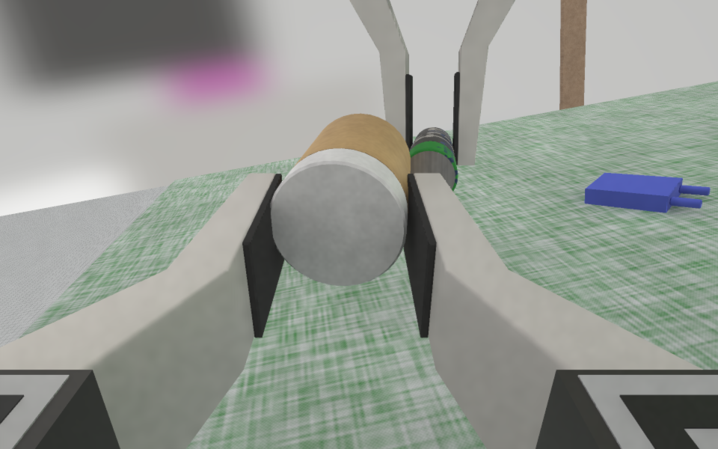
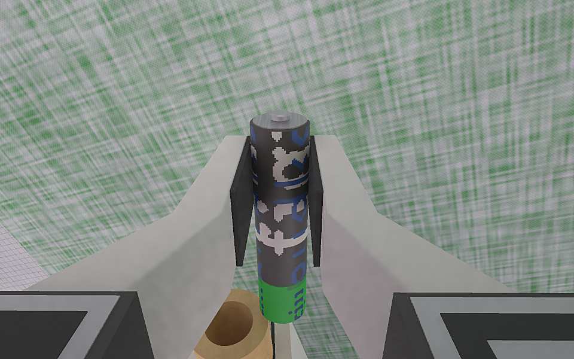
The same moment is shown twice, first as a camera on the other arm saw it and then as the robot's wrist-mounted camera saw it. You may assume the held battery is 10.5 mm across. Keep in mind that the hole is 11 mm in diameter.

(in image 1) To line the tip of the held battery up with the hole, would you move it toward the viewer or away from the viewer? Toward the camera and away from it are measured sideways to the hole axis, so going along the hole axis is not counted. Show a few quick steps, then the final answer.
Image 1: tip at (428, 177), hole at (360, 163)
Image 2: tip at (282, 306), hole at (228, 322)
Let g be the gap along the axis, d the offset away from image 1's camera, and s the offset to the right in image 1
s ≈ 12.5 mm
In image 1 it looks 2.1 mm out along the axis: 0.34 g - 0.92 d + 0.22 s = 2.1
In image 2 it looks -0.6 mm out along the axis: 0.56 g + 0.82 d - 0.15 s = -0.6
Solving: g = 0.8 mm, d = 1.0 mm
Answer: Toward

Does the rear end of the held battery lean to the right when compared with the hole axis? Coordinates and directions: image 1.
Yes

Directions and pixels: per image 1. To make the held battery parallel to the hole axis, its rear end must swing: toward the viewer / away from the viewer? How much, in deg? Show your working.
Tip at (428, 177)
30 mm back along its center line: (431, 153)
If it were straight, that would be at (426, 134)
The difference has a component of 18.0 px away from the viewer
At about 4.04 px/mm, that's 18.0 / 4.04 = 4.5 mm
Its rear end leans asin(4.5 / 30) = 9° that way, so its tip points toward the viewer
Answer: Toward, 9°
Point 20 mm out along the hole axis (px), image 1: (371, 134)
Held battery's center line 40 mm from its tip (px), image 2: (280, 141)
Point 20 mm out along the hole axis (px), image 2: (213, 262)
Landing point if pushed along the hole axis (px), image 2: (282, 308)
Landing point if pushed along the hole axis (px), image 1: (428, 178)
